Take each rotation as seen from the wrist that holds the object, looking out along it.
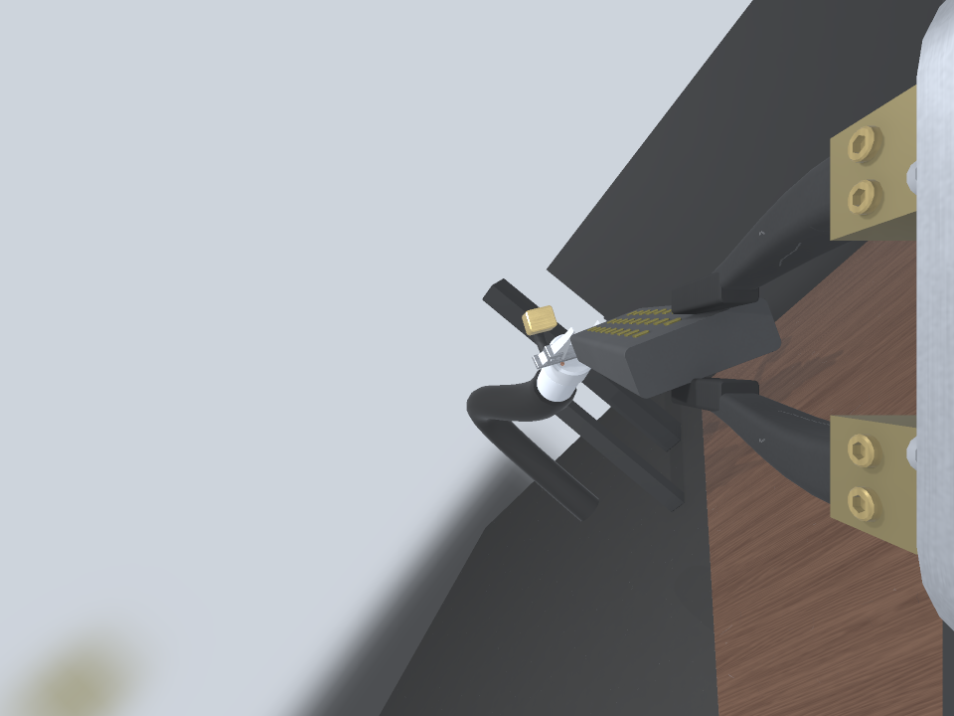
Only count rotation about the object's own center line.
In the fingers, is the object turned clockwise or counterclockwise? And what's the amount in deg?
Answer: Counterclockwise, 22 degrees

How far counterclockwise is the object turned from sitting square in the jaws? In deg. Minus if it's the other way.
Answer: 22
